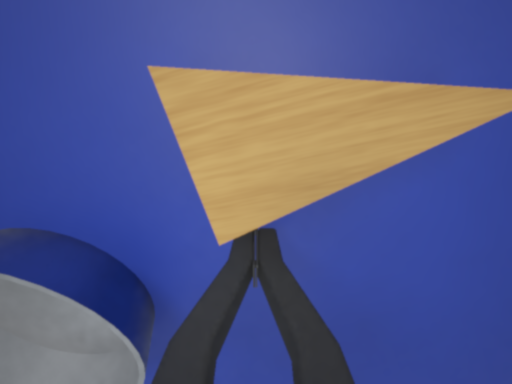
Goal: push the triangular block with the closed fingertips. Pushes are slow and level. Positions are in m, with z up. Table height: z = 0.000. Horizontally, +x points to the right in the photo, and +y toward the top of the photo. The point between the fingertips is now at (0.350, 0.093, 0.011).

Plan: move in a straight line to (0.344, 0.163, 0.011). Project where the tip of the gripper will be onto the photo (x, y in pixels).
(241, 103)

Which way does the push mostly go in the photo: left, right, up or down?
up

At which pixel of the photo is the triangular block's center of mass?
(289, 133)

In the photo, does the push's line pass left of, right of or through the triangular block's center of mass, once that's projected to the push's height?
Left of it

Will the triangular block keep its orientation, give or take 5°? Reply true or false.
false

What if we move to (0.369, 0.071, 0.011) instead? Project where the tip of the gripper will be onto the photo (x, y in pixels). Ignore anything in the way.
(287, 268)

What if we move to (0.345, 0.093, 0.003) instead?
(247, 230)

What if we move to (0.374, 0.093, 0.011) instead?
(299, 239)

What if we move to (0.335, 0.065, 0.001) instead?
(232, 262)

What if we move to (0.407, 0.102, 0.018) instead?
(368, 234)
